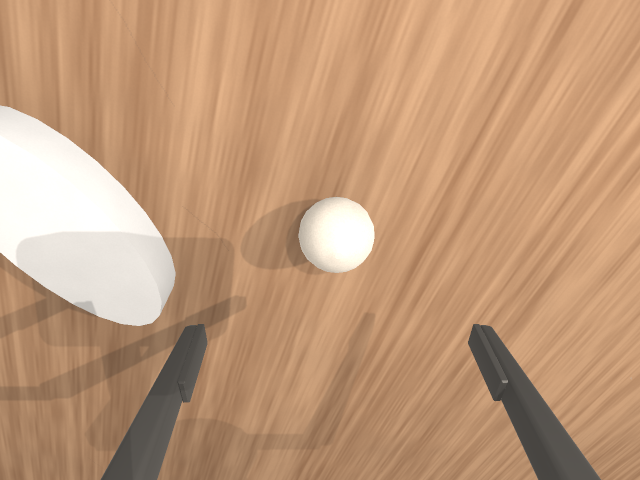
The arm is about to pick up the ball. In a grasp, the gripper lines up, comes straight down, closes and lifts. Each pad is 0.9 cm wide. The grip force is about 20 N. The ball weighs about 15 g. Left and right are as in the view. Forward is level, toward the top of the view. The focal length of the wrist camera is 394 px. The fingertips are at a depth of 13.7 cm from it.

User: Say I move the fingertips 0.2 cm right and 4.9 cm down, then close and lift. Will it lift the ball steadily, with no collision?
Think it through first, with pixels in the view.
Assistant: Open fingertips: (236, 253) and (437, 254)
Their height above the table: 3.3 cm
Way in: clear.
The fingers overlap it by 0.4 cm from their tips.
They meet a corner or a slope.
That's too steep for friction to hold.
Answer: No

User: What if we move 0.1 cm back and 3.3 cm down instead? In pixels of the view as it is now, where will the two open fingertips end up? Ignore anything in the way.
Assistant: (224, 277) and (442, 278)

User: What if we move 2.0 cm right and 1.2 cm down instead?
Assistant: (266, 309) and (510, 309)

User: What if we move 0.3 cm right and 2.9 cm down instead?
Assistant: (230, 280) and (453, 281)

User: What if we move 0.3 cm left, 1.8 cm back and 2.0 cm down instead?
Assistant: (215, 329) and (437, 329)
